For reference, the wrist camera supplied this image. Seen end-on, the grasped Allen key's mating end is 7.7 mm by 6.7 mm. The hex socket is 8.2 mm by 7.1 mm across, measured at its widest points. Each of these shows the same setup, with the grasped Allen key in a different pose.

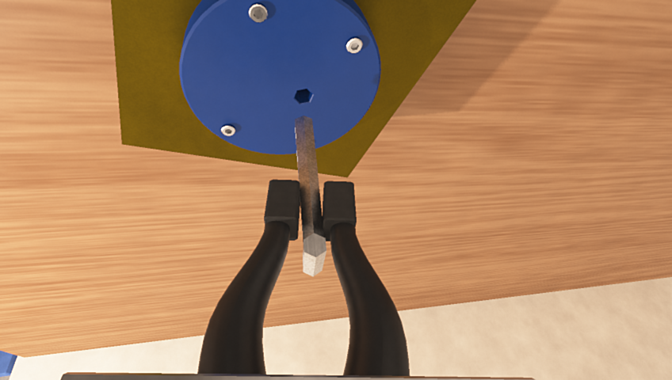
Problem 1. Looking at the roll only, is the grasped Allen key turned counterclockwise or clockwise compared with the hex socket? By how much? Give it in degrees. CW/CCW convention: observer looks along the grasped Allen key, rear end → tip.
20° counterclockwise
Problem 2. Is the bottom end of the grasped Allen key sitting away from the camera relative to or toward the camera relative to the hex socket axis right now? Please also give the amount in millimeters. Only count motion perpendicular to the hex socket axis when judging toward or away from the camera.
2.9 mm toward
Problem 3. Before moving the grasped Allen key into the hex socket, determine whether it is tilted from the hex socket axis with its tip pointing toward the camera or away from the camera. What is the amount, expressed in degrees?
6° toward
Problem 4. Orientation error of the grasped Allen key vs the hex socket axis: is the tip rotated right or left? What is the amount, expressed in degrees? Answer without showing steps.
3° right
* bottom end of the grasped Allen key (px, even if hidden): (303, 121)
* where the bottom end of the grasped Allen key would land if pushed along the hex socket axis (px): (298, 91)
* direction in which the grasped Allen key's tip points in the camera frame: [-0.10, -0.86, 0.50]

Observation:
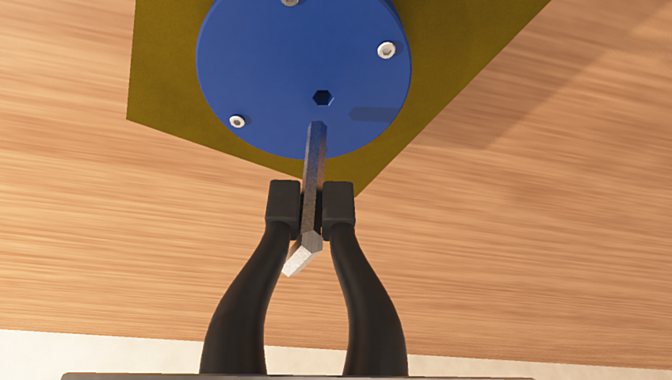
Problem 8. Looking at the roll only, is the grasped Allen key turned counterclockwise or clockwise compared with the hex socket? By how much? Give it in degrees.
5° counterclockwise
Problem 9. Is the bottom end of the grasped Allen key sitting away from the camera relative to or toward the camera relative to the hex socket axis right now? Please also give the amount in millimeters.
7.2 mm away
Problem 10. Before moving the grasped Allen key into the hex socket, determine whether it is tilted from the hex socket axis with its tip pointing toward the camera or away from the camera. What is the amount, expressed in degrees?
5° toward
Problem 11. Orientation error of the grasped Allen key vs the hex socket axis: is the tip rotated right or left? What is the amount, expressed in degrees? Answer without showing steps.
2° right
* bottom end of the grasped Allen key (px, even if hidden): (317, 126)
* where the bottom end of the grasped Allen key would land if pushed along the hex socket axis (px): (318, 112)
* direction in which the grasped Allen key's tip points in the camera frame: [0.04, -0.81, 0.59]
